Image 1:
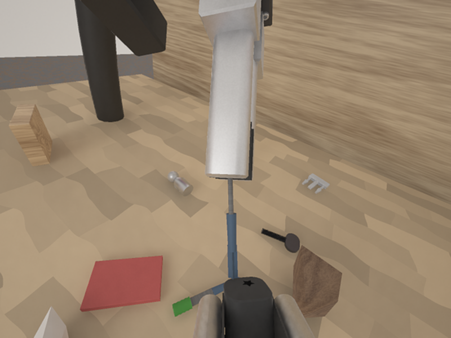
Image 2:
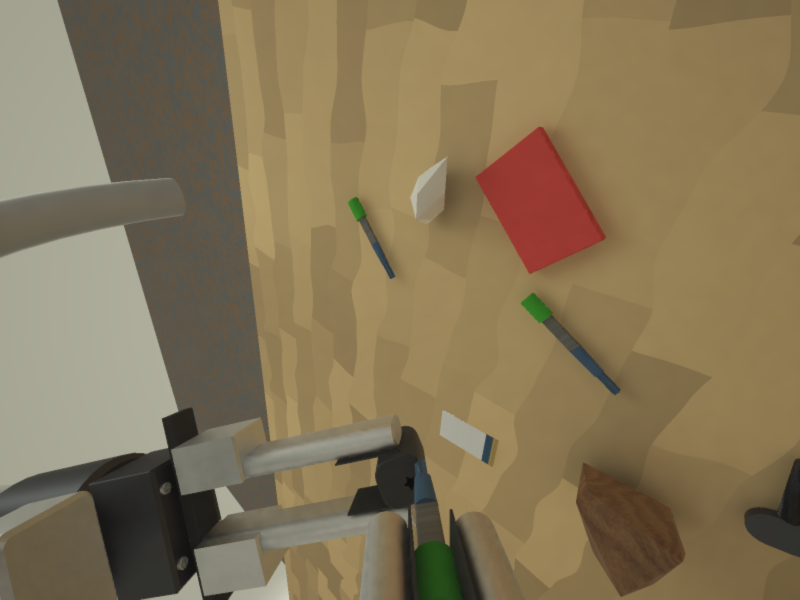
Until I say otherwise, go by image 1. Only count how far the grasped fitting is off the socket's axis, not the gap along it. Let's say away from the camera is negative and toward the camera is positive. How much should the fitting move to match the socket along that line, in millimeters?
+5.4 mm

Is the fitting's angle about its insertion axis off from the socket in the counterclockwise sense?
No.

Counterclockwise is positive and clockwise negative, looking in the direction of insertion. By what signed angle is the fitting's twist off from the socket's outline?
-13°

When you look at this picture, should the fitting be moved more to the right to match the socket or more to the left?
right

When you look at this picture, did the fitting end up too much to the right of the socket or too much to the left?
left
